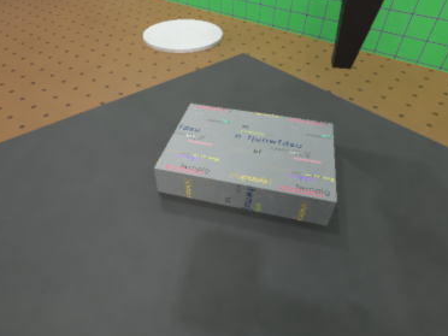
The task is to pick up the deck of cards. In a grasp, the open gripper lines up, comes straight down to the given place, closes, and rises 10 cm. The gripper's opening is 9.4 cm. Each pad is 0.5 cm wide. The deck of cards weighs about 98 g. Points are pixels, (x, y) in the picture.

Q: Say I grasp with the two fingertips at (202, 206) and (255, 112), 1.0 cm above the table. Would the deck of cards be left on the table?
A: No.
